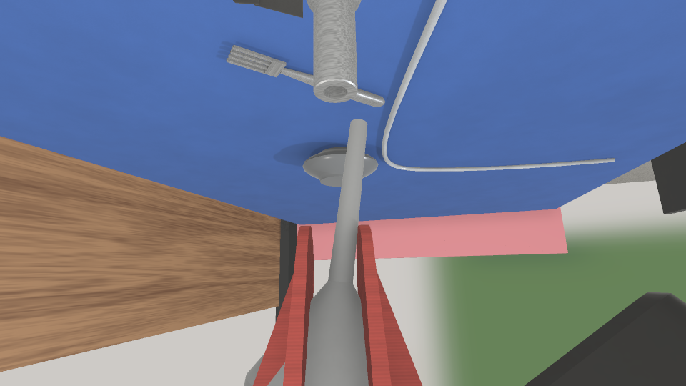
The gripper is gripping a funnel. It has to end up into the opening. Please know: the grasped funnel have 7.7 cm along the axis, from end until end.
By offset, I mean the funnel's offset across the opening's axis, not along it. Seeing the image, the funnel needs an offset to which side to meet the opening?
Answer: The left
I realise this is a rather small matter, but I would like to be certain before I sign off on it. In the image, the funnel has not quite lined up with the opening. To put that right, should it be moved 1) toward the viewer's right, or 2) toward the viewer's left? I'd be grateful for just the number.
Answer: 2
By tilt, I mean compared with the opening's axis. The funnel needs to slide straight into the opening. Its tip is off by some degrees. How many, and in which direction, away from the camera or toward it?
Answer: 6 degrees, away from the camera.
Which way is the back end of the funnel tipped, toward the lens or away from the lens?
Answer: Toward the lens
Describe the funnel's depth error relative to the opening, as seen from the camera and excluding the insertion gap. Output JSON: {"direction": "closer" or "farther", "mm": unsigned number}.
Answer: {"direction": "closer", "mm": 13.6}
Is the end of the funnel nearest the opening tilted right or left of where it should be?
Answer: right
